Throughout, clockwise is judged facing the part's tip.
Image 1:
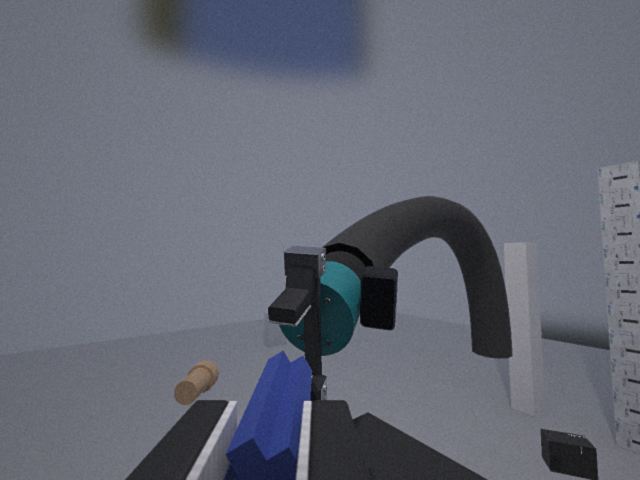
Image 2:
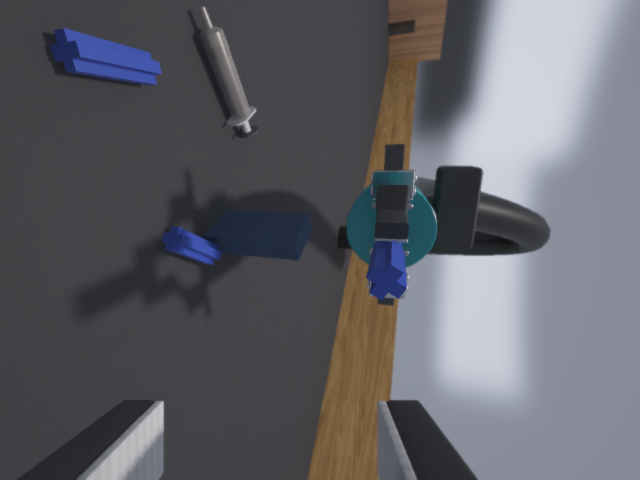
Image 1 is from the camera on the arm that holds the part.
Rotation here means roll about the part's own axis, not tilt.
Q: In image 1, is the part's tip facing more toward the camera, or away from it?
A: Away
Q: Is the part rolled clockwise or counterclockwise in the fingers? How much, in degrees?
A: Clockwise, 31°
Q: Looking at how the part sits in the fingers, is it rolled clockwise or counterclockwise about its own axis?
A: Clockwise
